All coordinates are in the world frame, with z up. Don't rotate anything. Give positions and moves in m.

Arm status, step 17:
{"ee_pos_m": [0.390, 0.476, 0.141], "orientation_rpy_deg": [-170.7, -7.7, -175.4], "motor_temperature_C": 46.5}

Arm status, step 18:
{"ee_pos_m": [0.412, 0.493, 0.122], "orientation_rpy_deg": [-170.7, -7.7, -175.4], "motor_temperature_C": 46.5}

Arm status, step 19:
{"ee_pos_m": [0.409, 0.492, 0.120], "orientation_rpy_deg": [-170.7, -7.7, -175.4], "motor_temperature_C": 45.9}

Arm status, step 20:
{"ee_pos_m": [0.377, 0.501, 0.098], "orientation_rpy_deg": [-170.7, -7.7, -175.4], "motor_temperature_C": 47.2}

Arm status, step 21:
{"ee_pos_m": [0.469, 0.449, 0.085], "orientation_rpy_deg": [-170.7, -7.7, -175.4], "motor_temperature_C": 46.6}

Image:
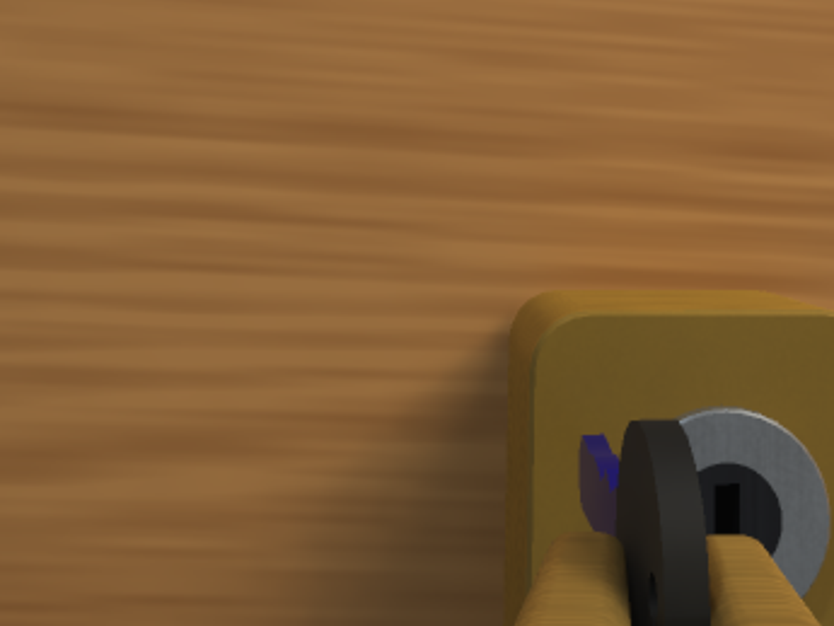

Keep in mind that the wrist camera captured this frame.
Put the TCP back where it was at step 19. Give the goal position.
[0.409, 0.492, 0.120]
